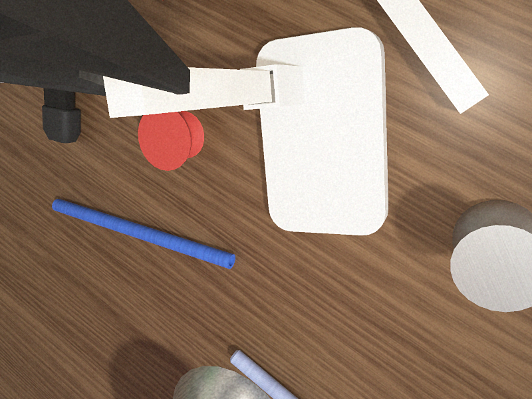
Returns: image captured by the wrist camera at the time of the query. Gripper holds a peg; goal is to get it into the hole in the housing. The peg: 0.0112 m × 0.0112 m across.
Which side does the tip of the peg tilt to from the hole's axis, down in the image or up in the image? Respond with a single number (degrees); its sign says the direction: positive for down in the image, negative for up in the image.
0
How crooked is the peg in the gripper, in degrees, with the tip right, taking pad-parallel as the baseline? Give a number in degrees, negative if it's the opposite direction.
1
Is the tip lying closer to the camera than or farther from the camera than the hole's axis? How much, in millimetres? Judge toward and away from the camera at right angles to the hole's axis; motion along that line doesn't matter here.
0.0 mm
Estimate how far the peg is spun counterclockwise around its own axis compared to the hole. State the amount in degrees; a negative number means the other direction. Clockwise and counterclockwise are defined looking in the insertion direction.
0
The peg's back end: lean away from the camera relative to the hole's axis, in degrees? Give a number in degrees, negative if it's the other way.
0
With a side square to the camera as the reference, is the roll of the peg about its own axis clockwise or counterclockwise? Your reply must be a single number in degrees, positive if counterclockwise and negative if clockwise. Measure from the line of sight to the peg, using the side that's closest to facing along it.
4
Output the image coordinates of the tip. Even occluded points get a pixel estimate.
[257, 88]
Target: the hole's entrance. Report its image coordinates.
[259, 87]
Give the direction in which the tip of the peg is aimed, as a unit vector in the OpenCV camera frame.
[0.42, -0.24, 0.87]
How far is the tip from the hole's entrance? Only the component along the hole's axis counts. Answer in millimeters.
1.8 mm
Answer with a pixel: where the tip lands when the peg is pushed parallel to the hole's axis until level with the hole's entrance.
[259, 87]
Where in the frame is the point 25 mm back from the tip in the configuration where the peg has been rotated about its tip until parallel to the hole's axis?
[224, 89]
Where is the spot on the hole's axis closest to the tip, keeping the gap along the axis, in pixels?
[257, 87]
